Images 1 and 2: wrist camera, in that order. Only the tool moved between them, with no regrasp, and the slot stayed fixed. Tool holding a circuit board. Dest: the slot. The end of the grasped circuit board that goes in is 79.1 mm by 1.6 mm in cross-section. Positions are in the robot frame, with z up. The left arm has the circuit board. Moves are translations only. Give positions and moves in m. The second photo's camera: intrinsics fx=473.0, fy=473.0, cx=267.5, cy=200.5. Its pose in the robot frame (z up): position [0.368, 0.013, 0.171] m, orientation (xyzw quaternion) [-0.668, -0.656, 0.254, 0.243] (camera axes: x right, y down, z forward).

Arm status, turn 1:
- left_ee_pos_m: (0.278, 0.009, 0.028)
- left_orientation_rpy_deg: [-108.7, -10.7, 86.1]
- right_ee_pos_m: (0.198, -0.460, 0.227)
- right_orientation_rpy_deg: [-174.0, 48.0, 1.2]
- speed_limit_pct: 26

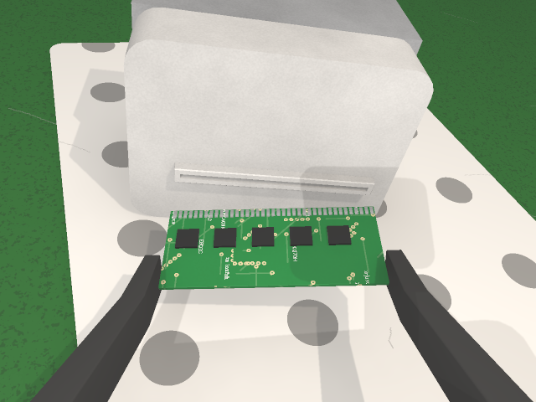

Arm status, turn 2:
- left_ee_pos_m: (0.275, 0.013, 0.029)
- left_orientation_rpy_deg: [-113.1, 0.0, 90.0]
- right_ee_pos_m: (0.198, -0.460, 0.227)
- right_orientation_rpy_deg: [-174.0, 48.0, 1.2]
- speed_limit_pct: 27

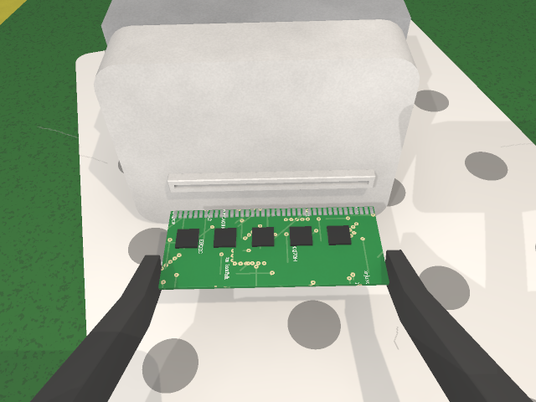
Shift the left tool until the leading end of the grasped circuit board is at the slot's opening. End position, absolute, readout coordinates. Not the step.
(0.262, 0.013, 0.029)
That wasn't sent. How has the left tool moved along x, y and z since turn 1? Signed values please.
(-0.003, 0.004, 0.001)
